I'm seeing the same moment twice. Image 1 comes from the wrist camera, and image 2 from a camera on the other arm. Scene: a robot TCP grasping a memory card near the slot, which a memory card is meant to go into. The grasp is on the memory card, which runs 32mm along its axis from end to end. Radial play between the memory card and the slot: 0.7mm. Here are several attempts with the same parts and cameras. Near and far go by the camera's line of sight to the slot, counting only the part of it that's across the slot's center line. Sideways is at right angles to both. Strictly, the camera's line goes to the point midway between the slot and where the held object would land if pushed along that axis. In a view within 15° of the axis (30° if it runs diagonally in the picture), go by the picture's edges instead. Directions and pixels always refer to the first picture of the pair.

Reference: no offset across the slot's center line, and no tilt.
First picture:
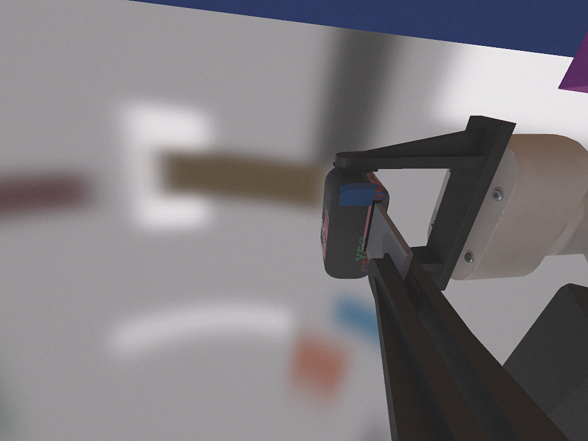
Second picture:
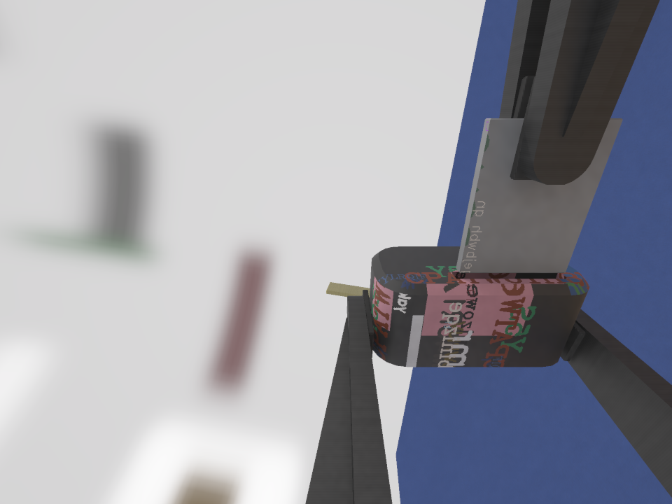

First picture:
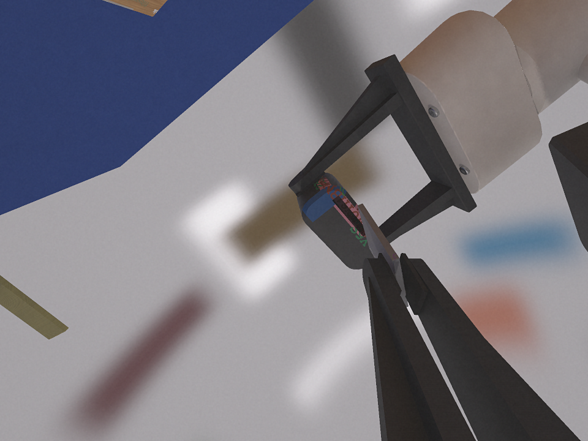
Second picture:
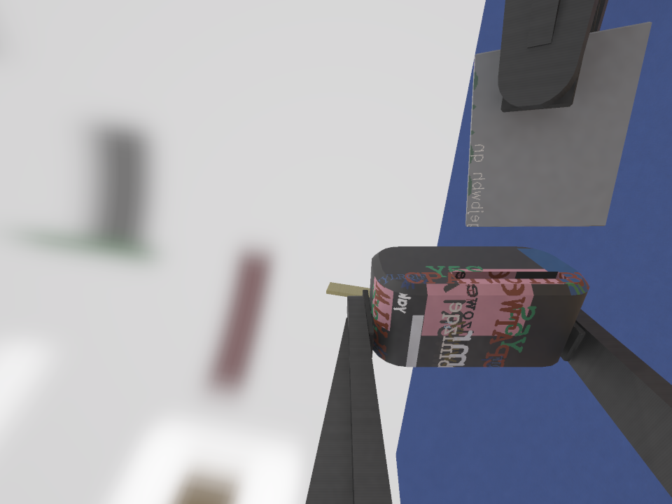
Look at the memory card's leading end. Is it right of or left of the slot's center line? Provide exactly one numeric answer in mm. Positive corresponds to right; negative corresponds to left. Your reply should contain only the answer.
2.5

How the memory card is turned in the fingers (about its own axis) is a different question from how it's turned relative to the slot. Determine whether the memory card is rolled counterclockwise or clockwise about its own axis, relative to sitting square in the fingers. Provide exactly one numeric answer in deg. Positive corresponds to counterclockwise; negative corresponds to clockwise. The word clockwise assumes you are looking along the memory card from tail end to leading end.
22

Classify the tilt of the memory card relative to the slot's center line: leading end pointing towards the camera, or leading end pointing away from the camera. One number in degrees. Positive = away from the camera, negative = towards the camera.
-6

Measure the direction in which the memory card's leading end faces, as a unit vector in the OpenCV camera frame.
[-0.11, -0.55, 0.83]

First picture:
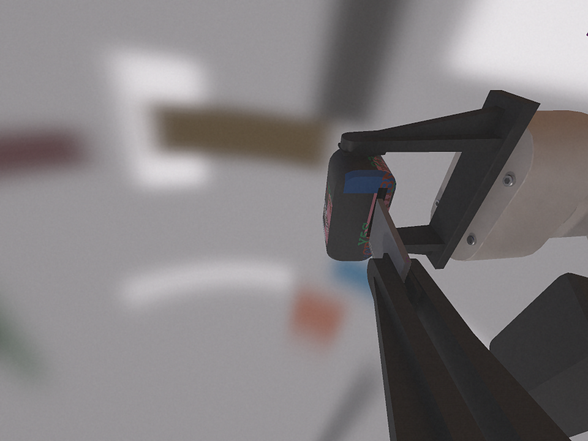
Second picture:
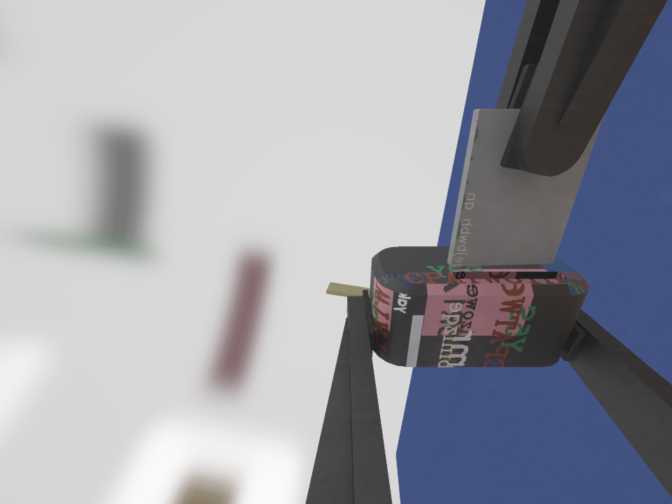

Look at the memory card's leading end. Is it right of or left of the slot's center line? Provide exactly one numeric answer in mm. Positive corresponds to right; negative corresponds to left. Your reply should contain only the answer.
-1.7

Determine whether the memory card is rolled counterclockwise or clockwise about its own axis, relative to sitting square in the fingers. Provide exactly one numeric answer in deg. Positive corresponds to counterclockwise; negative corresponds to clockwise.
4

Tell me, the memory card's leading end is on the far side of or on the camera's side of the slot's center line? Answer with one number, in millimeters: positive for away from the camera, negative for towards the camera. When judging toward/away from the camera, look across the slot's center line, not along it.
1.7

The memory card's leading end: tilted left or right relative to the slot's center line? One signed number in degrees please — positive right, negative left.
0

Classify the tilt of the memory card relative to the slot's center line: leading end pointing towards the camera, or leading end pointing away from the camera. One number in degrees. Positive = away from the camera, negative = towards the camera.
0

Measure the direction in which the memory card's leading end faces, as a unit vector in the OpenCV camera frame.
[0.00, -0.64, 0.77]

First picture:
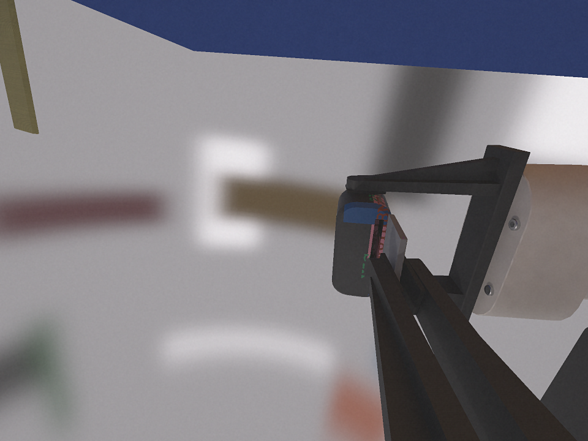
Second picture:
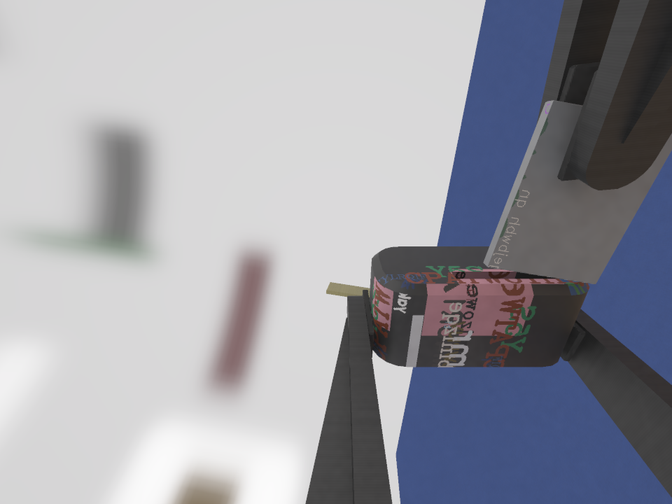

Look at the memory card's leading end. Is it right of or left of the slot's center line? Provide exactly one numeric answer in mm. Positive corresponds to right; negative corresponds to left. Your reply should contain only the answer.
4.8

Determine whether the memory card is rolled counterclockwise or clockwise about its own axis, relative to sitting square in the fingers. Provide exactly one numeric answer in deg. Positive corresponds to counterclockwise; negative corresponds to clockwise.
-3

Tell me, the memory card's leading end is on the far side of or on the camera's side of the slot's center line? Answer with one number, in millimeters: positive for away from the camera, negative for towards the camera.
-2.5

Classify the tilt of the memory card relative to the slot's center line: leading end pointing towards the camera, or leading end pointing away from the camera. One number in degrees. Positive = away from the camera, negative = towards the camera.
9

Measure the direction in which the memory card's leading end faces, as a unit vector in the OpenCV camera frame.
[0.24, -0.25, 0.94]

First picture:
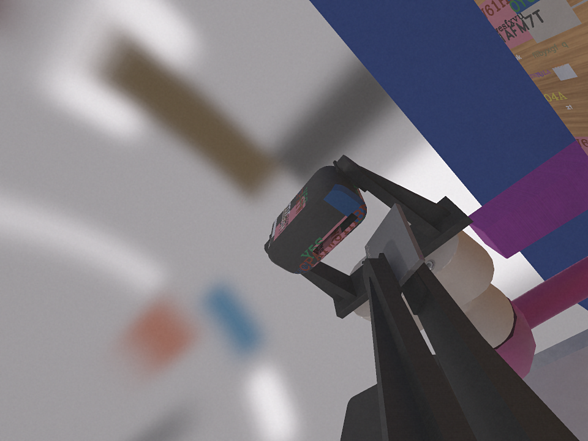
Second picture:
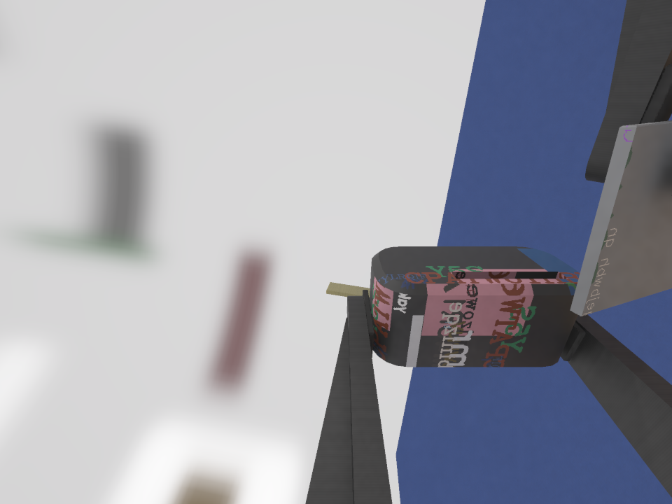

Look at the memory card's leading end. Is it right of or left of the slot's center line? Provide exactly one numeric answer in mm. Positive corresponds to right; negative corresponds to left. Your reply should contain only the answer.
19.4

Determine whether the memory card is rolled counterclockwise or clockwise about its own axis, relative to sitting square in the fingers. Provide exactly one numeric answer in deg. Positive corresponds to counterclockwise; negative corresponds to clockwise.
-19

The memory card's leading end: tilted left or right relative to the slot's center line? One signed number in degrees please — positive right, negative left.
5

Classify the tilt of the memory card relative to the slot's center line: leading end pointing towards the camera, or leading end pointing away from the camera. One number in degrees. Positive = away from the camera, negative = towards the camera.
0

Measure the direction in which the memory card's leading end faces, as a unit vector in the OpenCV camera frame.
[0.11, -0.55, 0.83]
